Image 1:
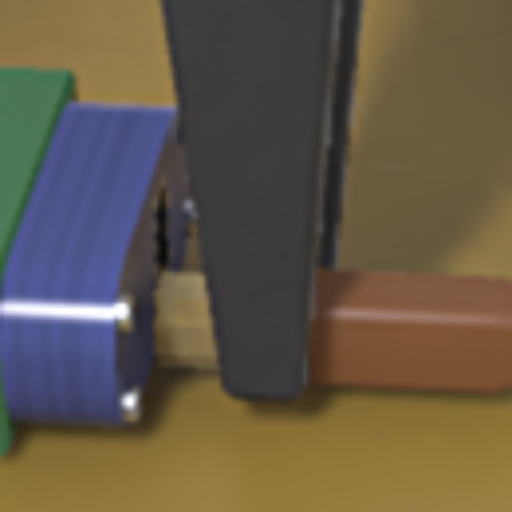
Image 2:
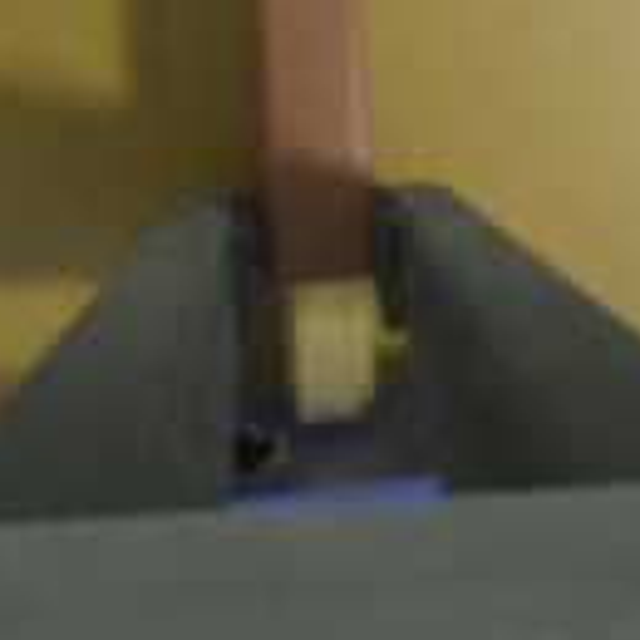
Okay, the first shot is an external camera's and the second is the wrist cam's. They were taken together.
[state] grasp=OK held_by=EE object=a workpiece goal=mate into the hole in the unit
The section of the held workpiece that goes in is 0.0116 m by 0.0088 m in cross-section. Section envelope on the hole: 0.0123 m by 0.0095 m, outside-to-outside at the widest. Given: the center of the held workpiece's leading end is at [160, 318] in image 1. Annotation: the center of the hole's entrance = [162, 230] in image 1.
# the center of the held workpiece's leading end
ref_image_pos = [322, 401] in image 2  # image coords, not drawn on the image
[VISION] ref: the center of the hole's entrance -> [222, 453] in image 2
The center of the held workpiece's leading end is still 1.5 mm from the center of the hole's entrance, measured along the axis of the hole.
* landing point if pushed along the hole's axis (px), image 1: [150, 318]
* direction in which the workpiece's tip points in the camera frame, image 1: [-0.99, -0.07, 0.16]

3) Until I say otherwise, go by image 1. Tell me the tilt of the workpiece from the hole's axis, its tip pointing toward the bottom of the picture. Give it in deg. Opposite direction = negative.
0

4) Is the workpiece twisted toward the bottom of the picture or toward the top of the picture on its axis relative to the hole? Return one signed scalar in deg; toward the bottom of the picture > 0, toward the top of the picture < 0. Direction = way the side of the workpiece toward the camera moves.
-1

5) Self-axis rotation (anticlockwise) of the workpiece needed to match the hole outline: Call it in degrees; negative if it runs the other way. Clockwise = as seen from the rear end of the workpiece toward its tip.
1

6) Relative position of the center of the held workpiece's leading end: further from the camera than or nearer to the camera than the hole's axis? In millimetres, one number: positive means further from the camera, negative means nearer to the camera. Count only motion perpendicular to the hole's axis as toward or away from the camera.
-6.3

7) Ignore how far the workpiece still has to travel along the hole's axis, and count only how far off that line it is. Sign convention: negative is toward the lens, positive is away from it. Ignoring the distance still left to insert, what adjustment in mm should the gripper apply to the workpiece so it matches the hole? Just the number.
6.3
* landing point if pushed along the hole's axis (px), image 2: [323, 415]
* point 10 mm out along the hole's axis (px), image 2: [218, 358]
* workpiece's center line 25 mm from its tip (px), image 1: [331, 327]
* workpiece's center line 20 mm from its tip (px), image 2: [312, 221]
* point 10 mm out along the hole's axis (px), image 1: [230, 234]

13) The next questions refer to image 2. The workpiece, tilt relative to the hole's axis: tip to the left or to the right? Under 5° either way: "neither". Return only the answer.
neither
